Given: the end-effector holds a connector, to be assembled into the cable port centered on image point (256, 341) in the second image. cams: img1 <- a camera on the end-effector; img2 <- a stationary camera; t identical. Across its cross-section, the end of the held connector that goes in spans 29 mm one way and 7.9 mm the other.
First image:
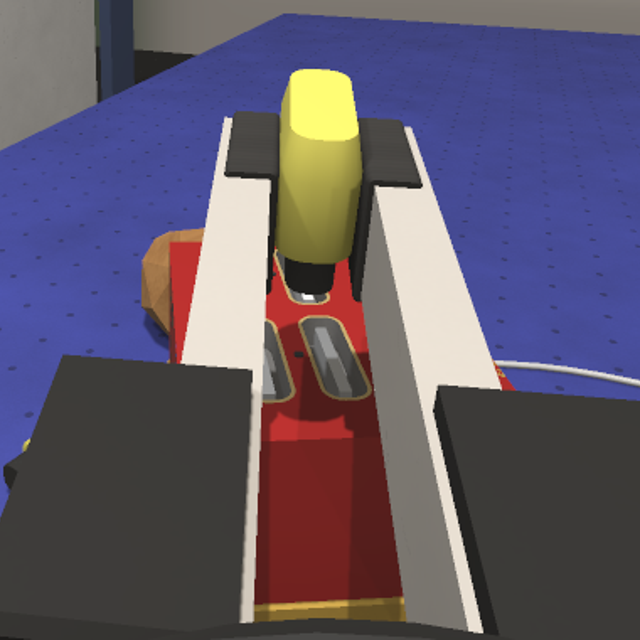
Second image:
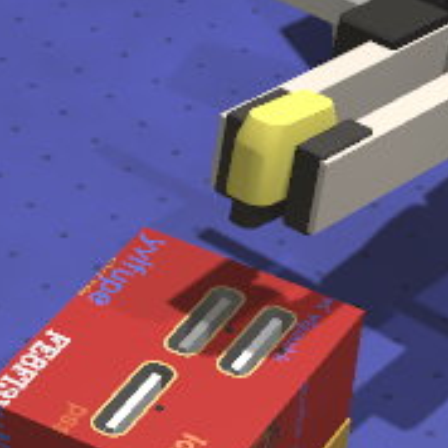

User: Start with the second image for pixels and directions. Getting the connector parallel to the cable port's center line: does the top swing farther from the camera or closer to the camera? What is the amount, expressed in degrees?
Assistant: Closer, 11°
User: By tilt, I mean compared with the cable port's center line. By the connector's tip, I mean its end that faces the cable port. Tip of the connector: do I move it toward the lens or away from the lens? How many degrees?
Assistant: Away from the lens, 11°
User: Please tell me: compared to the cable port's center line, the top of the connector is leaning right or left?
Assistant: Right
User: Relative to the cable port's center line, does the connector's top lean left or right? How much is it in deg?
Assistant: Right, 4°
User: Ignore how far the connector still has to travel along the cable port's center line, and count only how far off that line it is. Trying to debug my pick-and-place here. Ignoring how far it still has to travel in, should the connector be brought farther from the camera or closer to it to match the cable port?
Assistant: Closer
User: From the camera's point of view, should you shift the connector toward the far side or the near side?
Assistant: The near side
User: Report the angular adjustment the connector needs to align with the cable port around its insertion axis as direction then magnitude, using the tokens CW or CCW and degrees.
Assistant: CCW 9
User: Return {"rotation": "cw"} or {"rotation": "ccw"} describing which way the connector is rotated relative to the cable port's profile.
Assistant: {"rotation": "cw"}
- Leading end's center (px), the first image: (307, 242)
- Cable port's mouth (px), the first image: (261, 356)
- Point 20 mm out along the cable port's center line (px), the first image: (264, 266)
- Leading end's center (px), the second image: (271, 210)
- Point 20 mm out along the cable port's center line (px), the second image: (264, 278)
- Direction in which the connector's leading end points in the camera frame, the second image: [-0.14, 0.86, 0.49]
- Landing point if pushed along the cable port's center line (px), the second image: (260, 307)
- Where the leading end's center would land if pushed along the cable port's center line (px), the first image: (299, 392)
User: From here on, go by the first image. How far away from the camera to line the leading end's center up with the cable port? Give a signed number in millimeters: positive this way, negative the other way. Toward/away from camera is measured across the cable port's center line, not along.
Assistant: 11.2
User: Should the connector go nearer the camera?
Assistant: No
